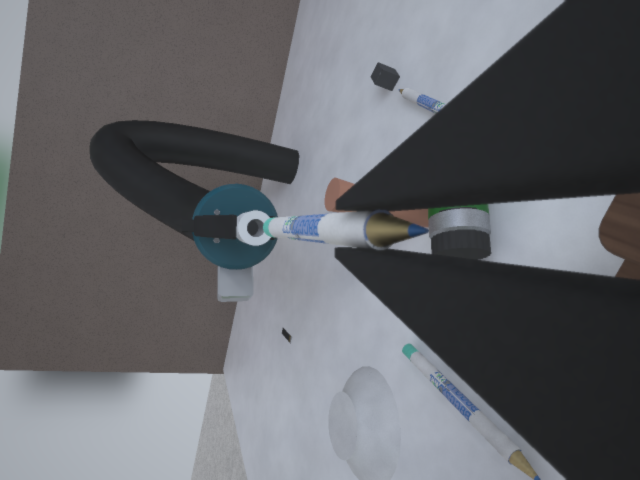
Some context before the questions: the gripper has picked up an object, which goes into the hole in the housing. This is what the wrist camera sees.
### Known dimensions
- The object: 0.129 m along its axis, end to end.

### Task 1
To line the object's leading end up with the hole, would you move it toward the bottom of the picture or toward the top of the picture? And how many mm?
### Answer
Down, 0.5 mm
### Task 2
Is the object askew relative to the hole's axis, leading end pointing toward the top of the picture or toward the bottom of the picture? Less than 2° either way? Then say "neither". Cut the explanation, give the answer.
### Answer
neither
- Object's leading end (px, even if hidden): (272,227)
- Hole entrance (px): (256,228)
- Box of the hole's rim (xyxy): [246, 218, 265, 237]
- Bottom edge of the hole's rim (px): (256,237)
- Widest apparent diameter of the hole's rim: 18 px
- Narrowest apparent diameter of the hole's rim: 18 px
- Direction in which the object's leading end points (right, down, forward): [-0.36, -0.04, 0.93]
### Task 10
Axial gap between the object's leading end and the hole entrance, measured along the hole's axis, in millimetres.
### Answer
Can't tell exactly when looking along the axis: about 22 to 45 mm. A side view would help.
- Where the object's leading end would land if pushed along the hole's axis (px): (263,227)
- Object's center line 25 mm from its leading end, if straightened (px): (282,227)
